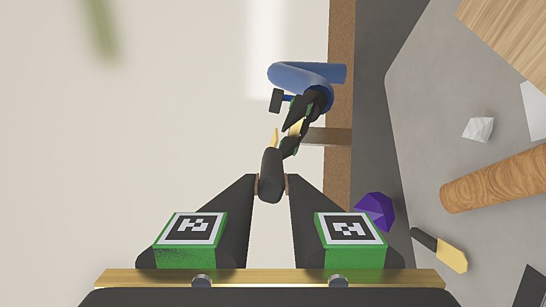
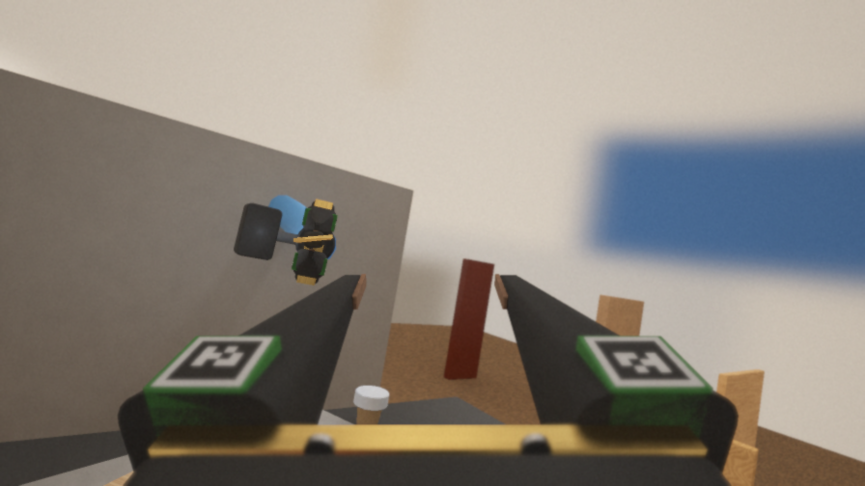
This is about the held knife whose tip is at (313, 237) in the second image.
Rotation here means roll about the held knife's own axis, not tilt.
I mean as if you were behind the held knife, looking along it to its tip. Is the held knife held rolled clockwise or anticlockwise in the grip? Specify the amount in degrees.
18° clockwise
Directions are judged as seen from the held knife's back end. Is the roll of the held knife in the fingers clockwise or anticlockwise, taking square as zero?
Clockwise
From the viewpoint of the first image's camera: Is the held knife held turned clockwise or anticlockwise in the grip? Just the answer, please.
Clockwise
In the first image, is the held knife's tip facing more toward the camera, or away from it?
Away
